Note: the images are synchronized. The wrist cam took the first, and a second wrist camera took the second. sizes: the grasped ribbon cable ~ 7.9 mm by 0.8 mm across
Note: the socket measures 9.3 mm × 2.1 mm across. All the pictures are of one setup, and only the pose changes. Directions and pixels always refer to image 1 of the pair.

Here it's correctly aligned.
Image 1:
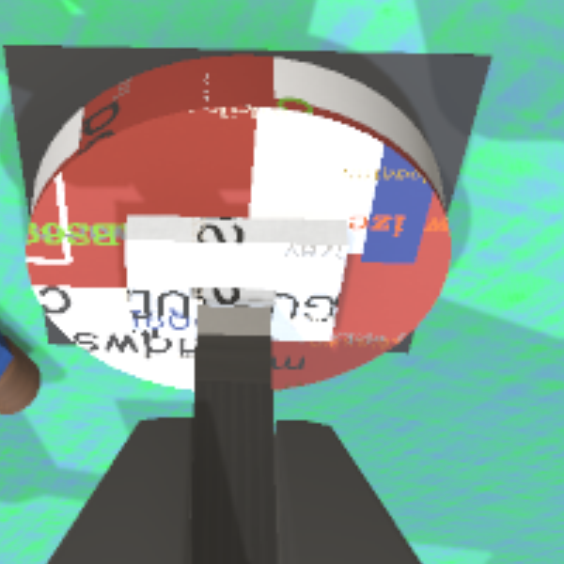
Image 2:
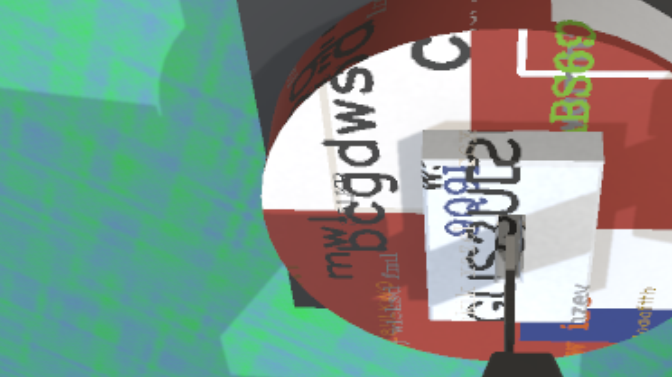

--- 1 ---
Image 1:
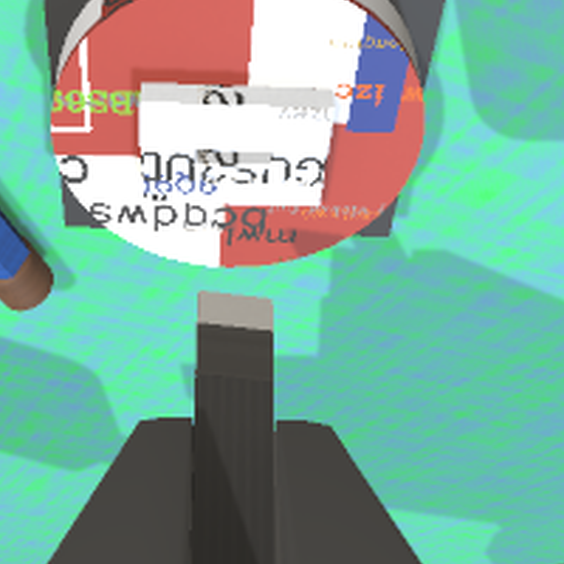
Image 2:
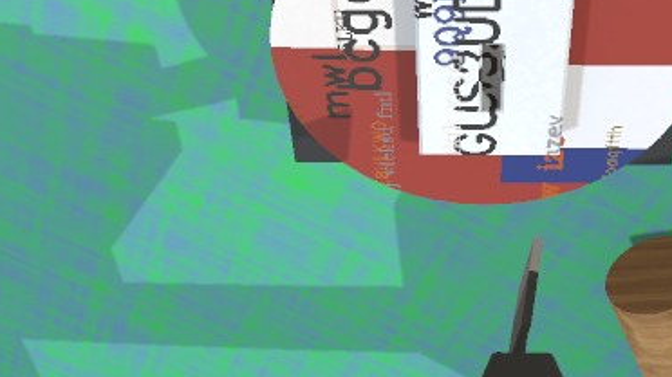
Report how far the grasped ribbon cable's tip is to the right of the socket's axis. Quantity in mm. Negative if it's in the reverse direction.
0.1

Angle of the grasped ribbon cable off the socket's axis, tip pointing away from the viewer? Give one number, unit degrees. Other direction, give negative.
-7.9

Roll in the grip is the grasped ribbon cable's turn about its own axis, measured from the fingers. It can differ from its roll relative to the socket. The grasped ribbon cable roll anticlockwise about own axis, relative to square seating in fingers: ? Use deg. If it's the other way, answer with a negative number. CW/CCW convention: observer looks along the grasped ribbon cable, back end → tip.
-9.0

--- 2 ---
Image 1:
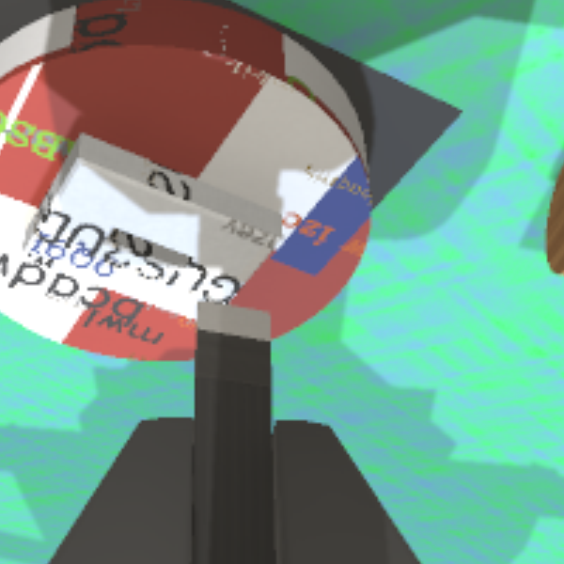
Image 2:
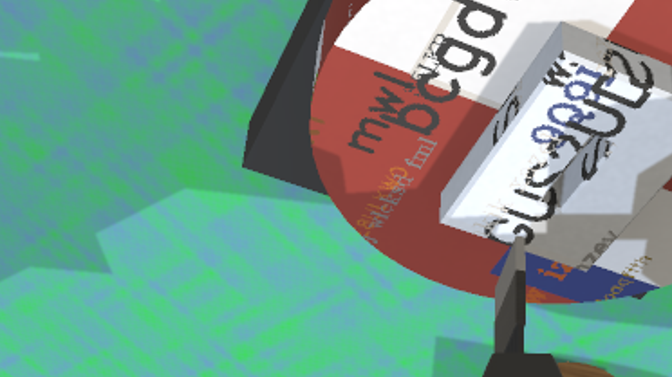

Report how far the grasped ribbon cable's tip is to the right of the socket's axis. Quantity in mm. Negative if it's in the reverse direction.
9.1

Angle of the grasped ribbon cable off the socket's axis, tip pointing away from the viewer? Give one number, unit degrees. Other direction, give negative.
-1.0

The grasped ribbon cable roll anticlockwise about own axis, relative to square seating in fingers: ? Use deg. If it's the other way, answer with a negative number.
-13.2

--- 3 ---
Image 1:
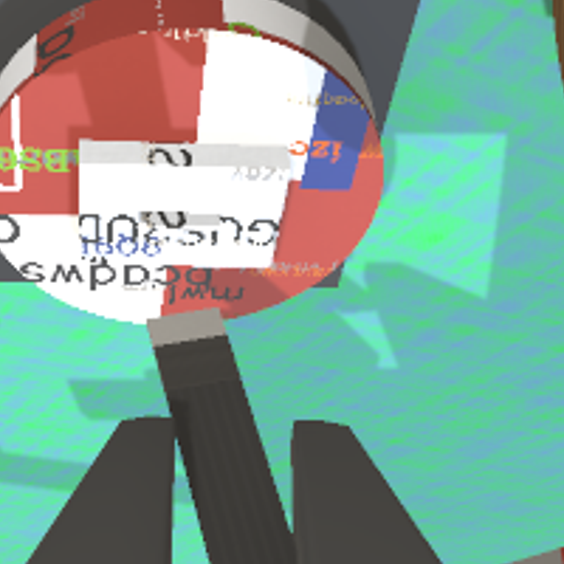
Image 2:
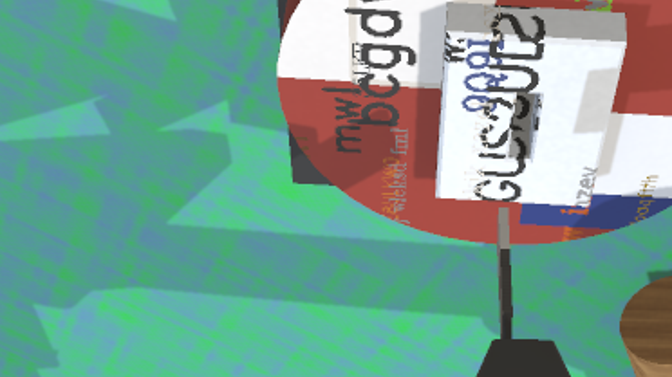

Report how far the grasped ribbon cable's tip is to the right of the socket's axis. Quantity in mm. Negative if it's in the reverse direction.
-0.4

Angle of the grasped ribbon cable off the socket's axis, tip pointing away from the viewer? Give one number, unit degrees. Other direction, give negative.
2.4

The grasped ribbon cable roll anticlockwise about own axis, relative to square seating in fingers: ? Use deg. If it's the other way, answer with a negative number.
0.4

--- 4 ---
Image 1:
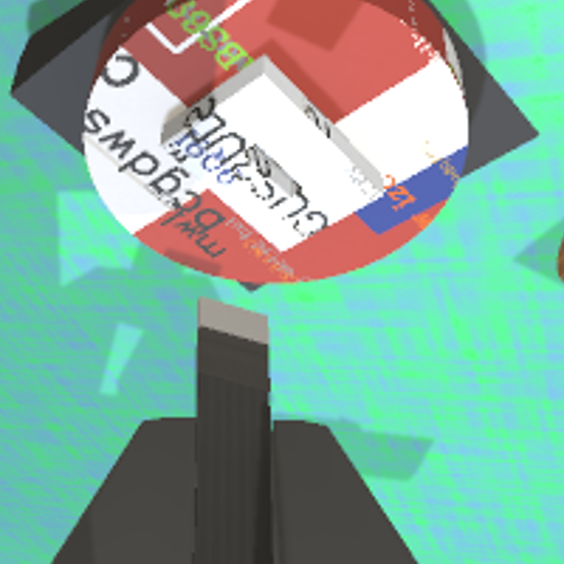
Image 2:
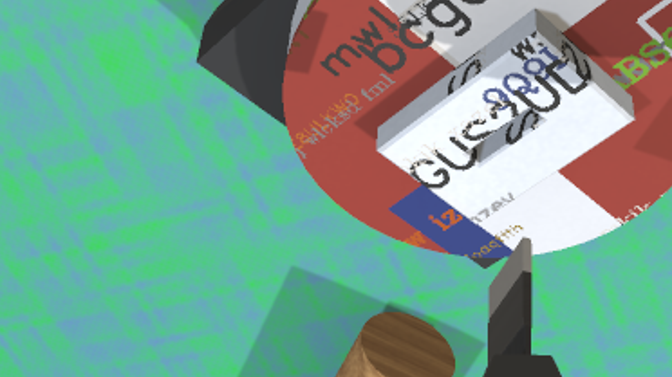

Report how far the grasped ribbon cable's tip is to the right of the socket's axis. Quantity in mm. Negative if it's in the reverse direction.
-3.9

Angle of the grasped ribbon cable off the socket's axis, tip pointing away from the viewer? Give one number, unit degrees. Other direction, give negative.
-1.5

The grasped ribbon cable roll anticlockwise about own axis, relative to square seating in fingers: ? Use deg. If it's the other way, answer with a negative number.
-22.5

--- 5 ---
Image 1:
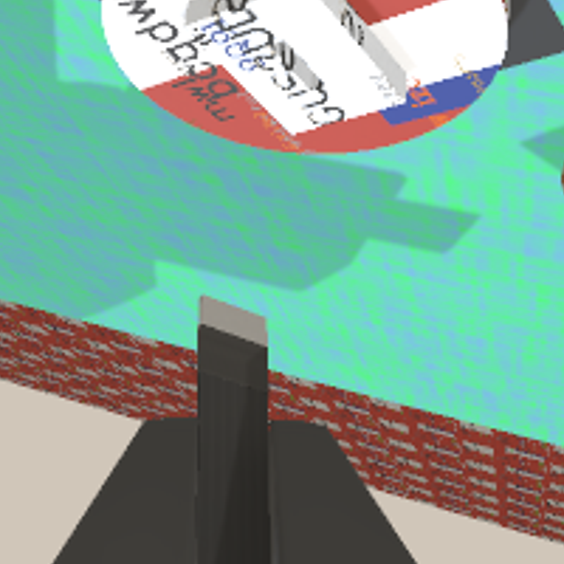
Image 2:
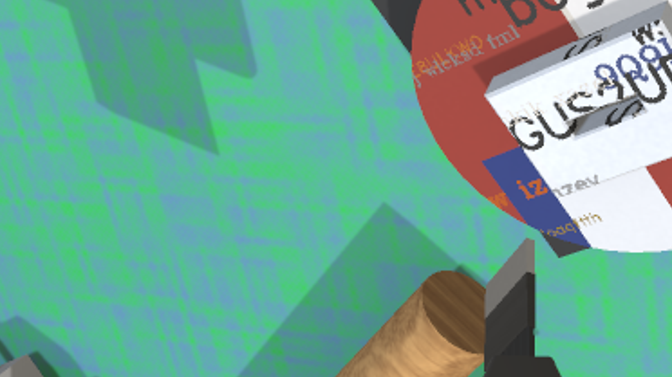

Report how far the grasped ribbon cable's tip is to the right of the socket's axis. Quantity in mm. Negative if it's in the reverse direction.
-3.5

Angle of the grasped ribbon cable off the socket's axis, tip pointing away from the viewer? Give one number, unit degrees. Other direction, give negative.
15.7

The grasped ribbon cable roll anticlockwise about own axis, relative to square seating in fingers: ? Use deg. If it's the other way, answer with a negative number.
-27.5
